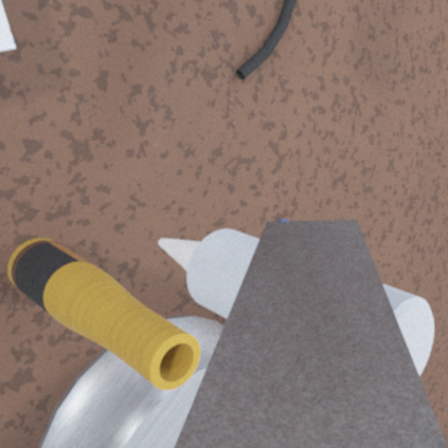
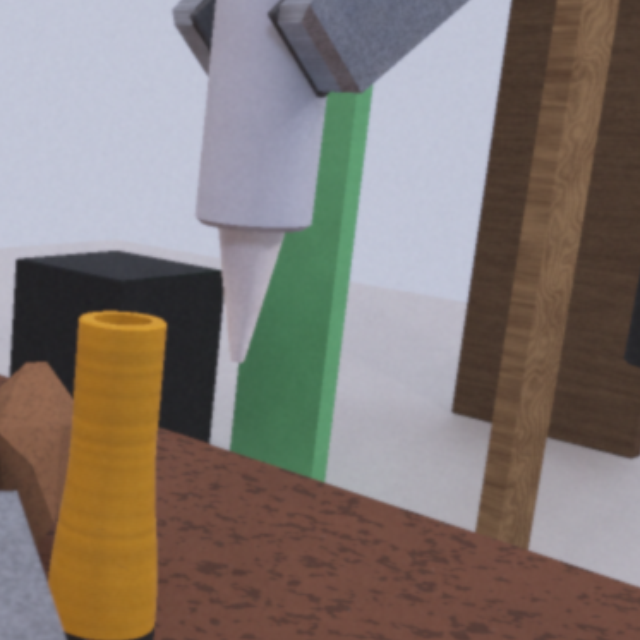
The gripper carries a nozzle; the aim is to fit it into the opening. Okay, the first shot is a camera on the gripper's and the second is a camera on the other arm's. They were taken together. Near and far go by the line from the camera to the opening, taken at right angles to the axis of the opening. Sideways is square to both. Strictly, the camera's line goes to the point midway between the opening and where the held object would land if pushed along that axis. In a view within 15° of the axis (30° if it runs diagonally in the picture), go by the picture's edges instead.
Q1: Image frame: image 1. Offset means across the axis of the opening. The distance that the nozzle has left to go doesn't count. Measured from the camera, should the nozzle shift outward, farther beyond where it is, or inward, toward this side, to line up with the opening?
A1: Outward

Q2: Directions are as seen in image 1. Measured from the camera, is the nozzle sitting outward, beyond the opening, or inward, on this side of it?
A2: Inward

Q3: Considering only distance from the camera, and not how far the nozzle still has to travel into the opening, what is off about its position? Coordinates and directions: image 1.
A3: It is too close to the camera

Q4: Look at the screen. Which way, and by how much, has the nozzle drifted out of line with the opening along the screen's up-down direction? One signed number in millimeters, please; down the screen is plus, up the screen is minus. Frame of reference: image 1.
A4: -25.9 mm

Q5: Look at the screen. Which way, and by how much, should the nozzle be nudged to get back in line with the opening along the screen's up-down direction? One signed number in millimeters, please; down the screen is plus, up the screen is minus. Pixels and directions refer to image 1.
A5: +25.9 mm

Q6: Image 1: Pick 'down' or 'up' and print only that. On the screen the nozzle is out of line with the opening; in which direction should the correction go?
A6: down
